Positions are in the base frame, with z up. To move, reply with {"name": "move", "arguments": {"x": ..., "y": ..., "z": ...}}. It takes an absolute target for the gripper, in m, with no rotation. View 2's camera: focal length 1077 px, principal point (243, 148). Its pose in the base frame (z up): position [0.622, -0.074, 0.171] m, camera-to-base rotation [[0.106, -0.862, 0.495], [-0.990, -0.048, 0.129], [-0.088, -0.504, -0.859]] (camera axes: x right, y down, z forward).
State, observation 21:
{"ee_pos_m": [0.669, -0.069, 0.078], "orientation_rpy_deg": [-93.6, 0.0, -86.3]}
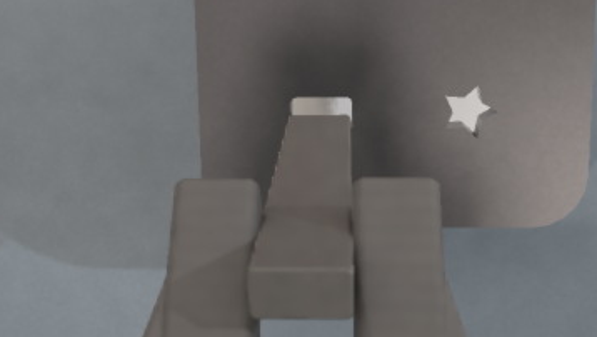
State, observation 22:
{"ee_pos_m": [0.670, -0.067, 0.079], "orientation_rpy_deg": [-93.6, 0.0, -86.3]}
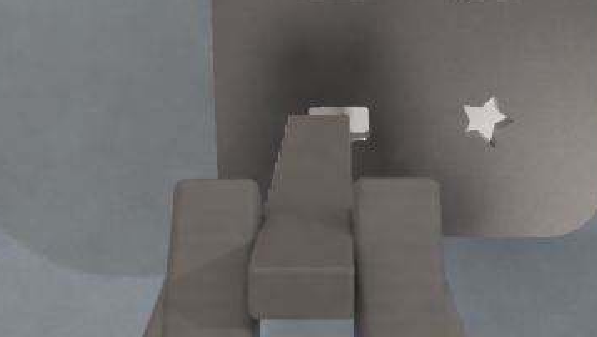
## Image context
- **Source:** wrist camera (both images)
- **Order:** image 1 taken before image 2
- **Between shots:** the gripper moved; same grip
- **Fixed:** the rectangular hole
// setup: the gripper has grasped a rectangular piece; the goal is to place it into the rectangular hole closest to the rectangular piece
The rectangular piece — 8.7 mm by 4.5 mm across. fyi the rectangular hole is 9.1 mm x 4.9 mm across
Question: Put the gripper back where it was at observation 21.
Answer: {"name": "move", "arguments": {"x": 0.669, "y": -0.069, "z": 0.078}}
